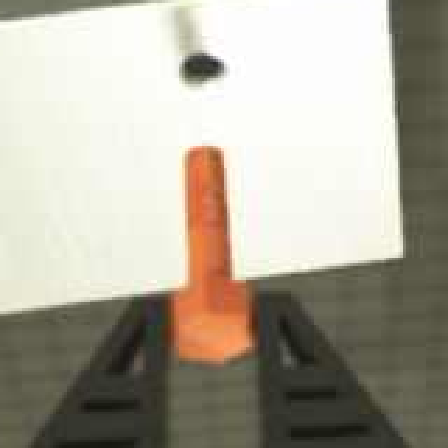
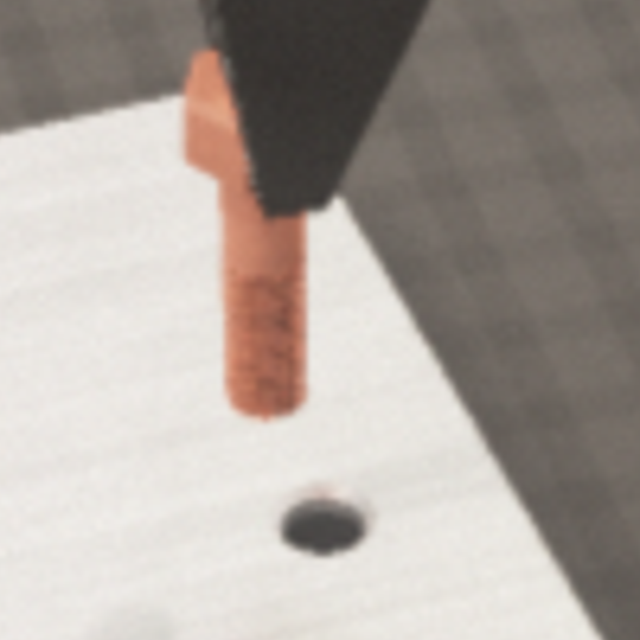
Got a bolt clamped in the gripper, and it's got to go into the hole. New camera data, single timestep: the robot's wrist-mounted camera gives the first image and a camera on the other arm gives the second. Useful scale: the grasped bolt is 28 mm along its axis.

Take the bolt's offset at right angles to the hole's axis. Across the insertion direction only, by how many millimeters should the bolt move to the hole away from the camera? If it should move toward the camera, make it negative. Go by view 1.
-3.7 mm
